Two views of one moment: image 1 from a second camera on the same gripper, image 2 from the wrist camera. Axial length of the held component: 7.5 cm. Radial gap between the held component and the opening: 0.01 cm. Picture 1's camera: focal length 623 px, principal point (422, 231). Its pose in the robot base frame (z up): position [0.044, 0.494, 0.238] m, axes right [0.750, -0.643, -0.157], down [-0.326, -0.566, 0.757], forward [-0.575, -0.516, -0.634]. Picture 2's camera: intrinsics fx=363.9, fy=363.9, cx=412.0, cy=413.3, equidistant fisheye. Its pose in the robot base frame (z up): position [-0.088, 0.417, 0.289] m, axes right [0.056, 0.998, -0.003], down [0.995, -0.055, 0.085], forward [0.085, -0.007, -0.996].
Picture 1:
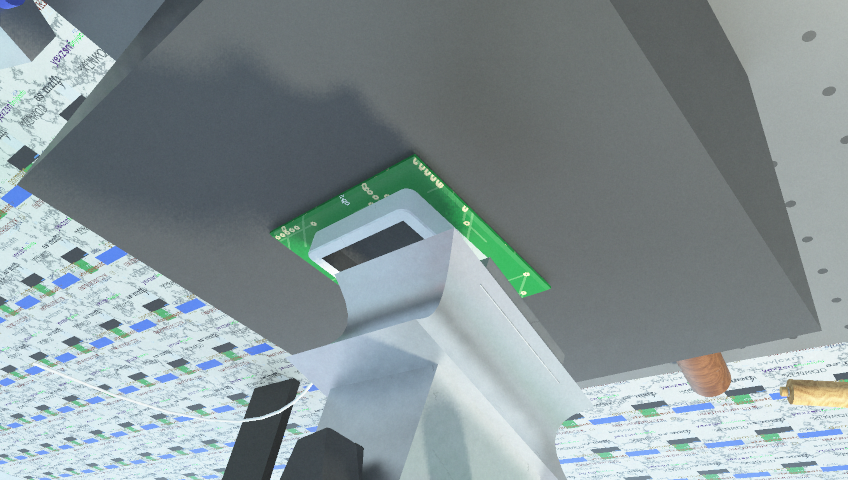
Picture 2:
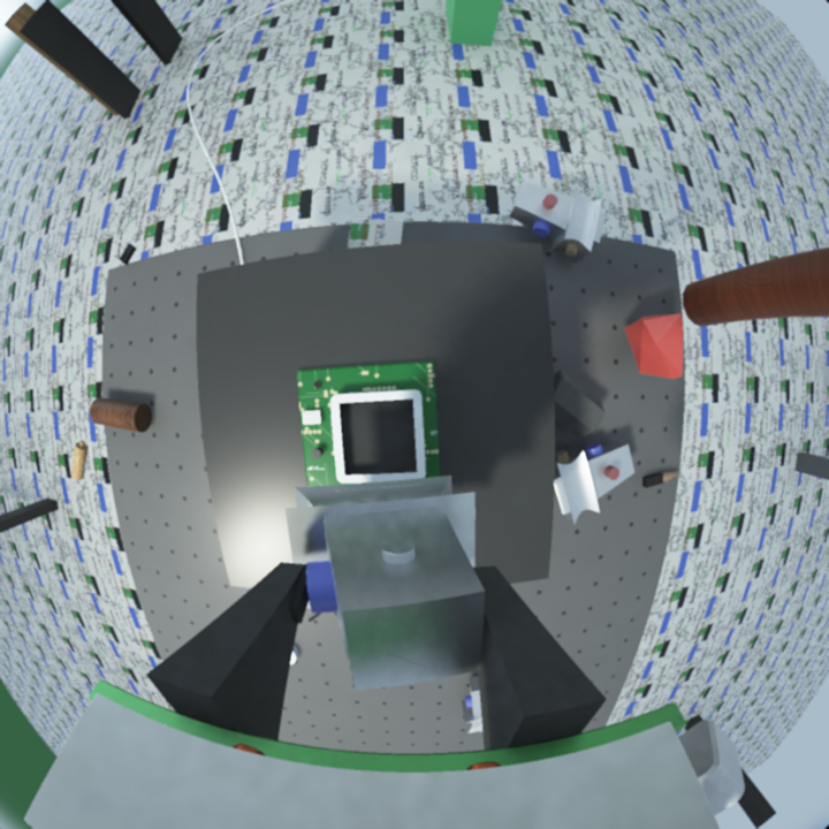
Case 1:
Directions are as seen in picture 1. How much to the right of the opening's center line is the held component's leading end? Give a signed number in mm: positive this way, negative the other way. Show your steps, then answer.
Tip at (472, 319), opening at (399, 271)
Gap along the axis ≈ 23.8 mm
Pushed straight in, it lands at (482, 241)
Its miss has a component of 76.1 px to the right
Scale that way ≈ 3.7 px/mm
Offset = 76.1 / 3.7 = 20.6 mm
Final answer: 20.6
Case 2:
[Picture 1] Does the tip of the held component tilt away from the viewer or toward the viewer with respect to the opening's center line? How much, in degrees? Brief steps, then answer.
If it were straight, the held component would be seen about 58° from end-on
It's seen about 50° from end-on
Its tail end leans 58 - 50 = 8° toward the viewer, so its tip points away from the viewer
Final answer: away, 8°
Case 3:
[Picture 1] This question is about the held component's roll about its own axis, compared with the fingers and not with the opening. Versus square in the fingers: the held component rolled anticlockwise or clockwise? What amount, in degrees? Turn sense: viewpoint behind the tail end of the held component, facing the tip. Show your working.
Across its tip, its midline runs from (435, 275) to (506, 360)
Square in the fingers, that would run from (437, 274) to (504, 360)
So it's rolled about 2° anticlockwise
Final answer: anticlockwise, 2°
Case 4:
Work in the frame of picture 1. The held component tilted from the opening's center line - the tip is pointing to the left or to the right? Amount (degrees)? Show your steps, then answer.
Tip at (472, 319)
30 mm back along its center line: (435, 430)
If it were straight, that would be at (456, 444)
The difference has a component of 24.1 px to the left
At about 5.0 px/mm, that's 24.1 / 5.0 = 4.8 mm
Its tail end leans asin(4.8 / 30) = 9° that way, so its tip points to the right
Final answer: right, 9°
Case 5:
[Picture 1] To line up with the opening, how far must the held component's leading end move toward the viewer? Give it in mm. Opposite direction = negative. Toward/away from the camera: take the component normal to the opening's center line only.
-19.9
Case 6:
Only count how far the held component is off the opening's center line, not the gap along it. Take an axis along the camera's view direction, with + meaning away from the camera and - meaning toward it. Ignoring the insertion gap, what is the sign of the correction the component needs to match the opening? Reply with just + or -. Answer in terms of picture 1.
+
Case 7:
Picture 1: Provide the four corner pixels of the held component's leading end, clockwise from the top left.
(387, 291), (490, 256), (560, 348), (457, 370)
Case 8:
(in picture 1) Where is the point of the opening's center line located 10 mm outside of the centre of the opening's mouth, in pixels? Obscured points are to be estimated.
(392, 301)
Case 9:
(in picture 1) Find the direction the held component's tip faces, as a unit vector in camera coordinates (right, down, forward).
[0.30, -0.63, 0.71]
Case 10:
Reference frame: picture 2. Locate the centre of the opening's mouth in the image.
(378, 438)
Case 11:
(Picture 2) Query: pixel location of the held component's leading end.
(375, 521)
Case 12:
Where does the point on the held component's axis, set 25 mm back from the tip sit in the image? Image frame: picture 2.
(383, 547)
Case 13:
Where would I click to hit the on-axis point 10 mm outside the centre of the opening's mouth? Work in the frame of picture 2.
(375, 441)
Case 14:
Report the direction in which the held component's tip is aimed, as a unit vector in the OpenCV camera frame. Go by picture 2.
[-0.20, -0.05, 0.98]
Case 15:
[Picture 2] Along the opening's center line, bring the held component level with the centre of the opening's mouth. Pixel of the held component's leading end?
(380, 501)
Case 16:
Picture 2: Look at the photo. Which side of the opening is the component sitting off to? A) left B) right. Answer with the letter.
B
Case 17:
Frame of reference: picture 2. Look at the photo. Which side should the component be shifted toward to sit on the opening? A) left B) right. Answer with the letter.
A
